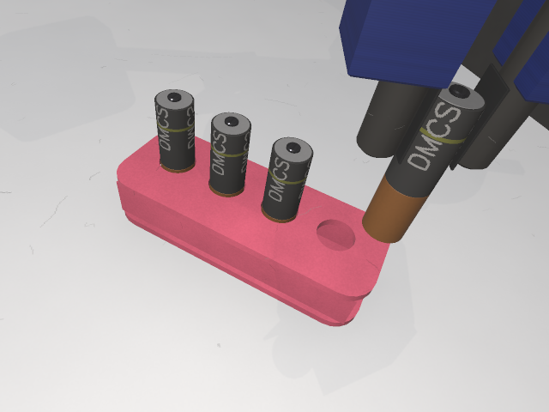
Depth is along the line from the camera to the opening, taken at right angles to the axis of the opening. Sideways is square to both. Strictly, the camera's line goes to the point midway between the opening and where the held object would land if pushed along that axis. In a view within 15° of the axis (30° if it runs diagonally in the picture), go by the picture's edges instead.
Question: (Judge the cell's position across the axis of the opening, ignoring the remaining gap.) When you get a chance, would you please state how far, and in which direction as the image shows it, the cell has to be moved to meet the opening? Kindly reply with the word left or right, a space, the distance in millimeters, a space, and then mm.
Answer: left 13 mm

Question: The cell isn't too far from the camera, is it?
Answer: No, it isn't.

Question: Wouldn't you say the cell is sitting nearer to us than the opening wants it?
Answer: Yes

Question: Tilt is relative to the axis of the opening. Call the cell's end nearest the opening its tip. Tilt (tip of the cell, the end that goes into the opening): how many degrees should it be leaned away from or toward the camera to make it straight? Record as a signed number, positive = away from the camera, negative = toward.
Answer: 2°
